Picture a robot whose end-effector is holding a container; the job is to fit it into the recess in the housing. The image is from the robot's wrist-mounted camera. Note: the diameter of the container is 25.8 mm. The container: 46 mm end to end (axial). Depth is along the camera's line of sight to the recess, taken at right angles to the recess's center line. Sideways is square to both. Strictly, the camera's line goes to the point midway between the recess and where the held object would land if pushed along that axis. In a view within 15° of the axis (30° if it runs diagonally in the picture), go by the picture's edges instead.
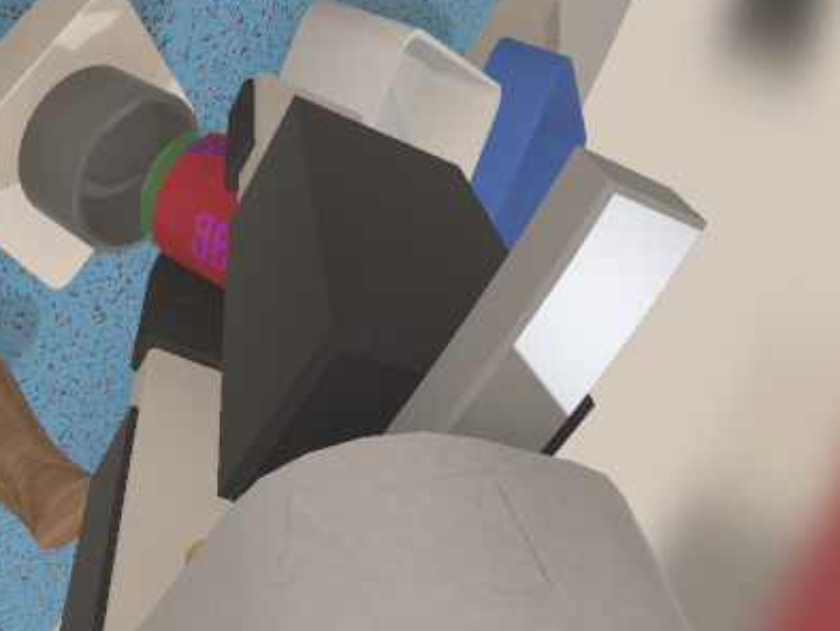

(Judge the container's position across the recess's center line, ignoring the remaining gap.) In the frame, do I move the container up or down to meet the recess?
down

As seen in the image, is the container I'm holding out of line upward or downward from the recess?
upward

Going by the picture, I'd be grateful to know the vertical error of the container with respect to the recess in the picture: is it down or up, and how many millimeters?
Up, 2.1 mm
